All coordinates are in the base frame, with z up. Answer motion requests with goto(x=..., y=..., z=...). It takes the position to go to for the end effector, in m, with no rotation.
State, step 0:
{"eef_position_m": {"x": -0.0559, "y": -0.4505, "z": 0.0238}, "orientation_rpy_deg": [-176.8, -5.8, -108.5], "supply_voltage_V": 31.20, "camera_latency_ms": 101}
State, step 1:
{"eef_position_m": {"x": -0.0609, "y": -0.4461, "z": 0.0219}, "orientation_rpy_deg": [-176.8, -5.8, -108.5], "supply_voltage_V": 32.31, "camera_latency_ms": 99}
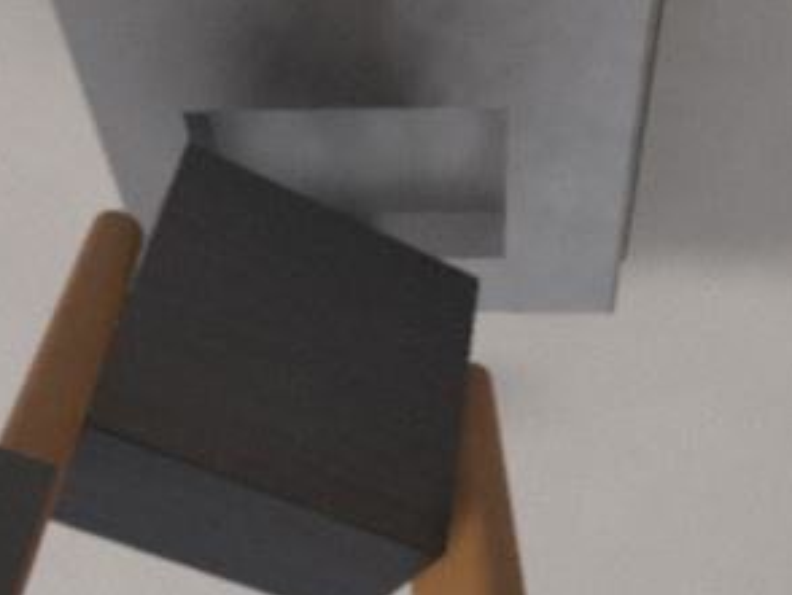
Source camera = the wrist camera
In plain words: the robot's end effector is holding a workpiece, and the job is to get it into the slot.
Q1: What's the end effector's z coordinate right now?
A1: 0.0219 m
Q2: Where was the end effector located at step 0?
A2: {"x": -0.0559, "y": -0.4505, "z": 0.0238}
